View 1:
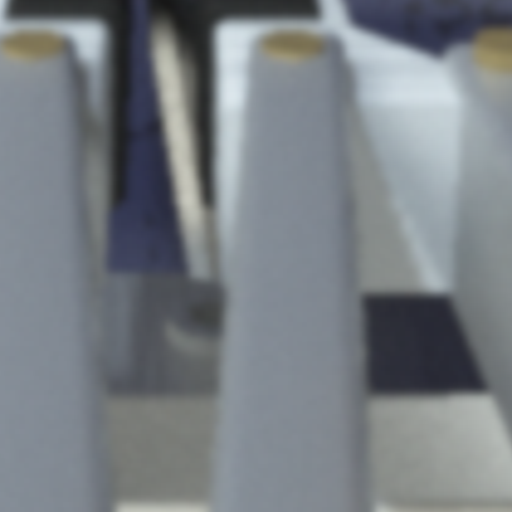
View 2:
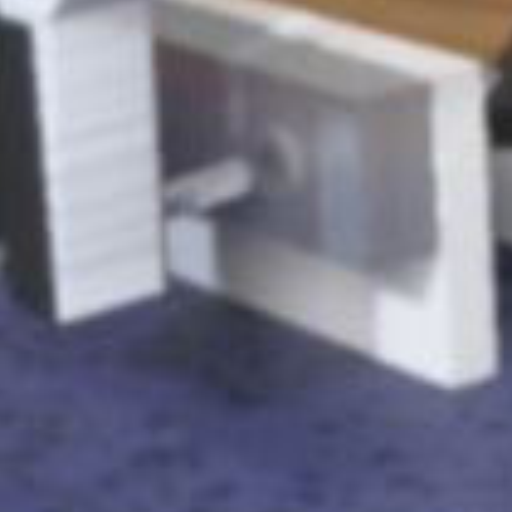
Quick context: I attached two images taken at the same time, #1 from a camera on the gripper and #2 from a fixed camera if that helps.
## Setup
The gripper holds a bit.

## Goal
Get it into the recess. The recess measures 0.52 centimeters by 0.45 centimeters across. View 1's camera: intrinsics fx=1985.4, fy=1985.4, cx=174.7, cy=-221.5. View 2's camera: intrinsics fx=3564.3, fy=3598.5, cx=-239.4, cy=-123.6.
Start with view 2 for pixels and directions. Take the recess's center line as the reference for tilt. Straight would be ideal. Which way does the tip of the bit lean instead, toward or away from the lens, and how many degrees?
Away from the lens, 8°
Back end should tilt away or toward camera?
away
